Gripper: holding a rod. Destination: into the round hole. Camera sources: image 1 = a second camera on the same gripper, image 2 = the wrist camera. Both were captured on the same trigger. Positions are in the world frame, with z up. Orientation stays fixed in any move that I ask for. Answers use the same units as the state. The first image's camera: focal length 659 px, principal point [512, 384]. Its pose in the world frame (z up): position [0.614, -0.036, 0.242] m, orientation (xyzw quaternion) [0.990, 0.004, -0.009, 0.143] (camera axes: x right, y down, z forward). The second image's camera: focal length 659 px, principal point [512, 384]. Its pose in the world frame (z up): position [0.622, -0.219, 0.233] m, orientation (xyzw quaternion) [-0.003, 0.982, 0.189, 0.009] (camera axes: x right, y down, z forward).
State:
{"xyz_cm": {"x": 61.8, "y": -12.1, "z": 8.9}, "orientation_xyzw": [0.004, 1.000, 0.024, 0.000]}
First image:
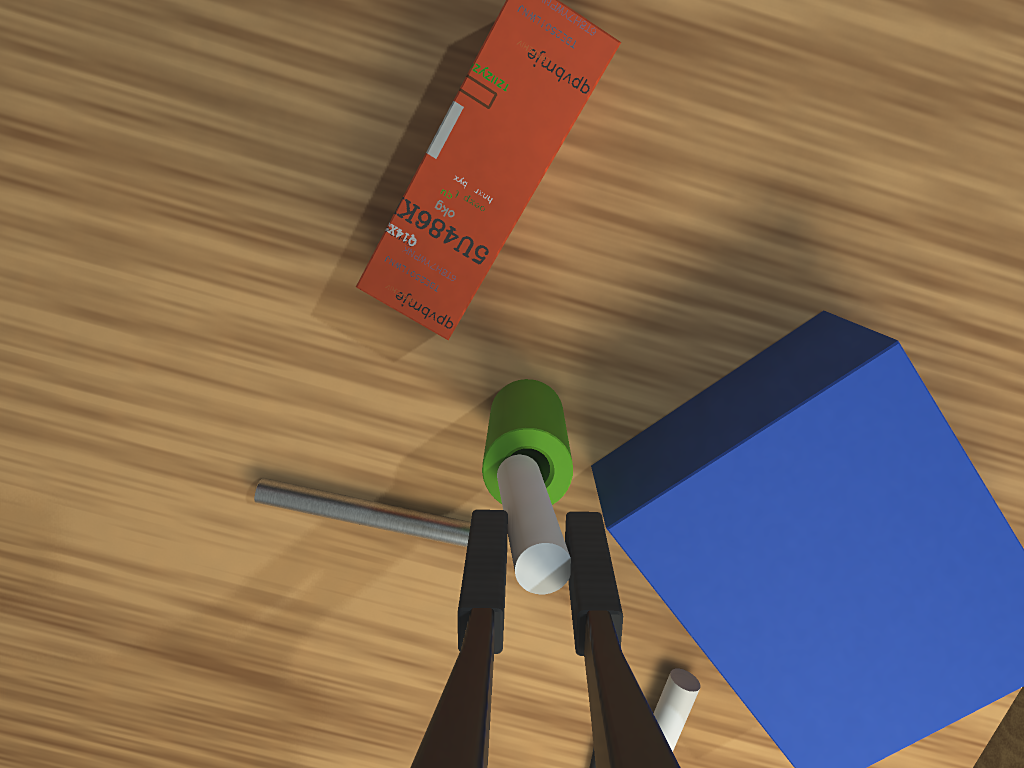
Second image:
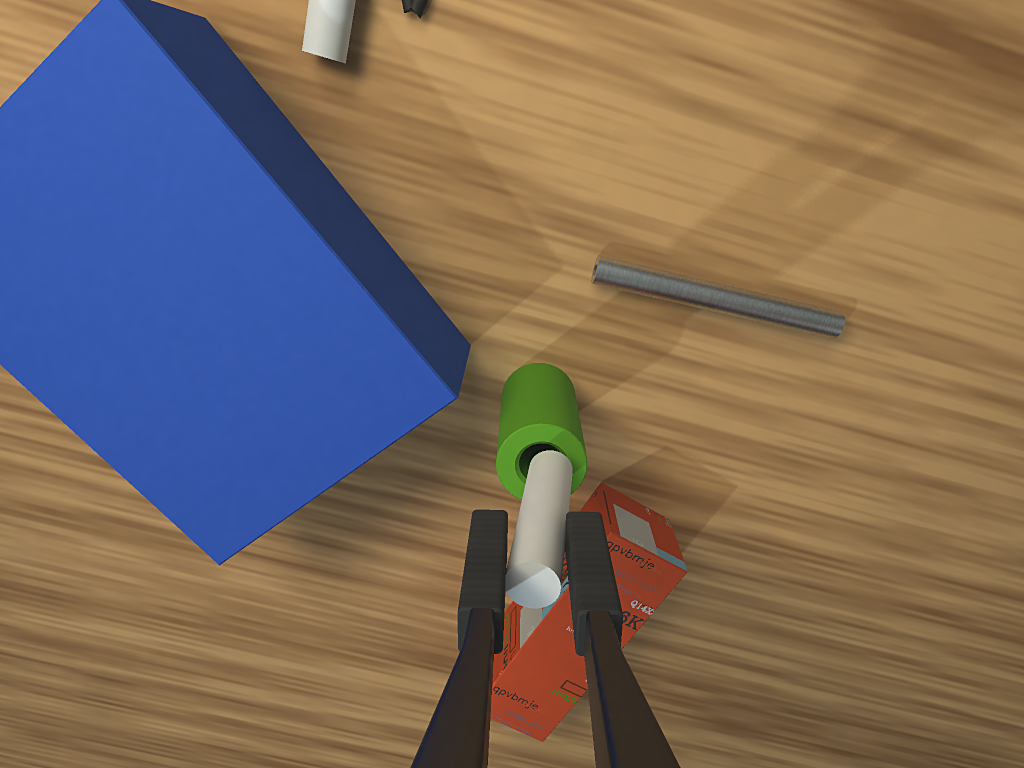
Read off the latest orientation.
[0.004, 1.000, 0.024, 0.000]
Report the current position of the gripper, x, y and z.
{"x": 61.8, "y": -12.1, "z": 8.9}
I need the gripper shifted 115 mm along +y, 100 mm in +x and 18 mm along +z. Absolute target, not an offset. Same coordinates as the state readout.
{"x": 71.8, "y": -0.6, "z": 10.7}
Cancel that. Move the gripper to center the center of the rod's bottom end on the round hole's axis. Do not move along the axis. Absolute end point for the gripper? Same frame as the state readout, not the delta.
{"x": 62.1, "y": -12.1, "z": 8.9}
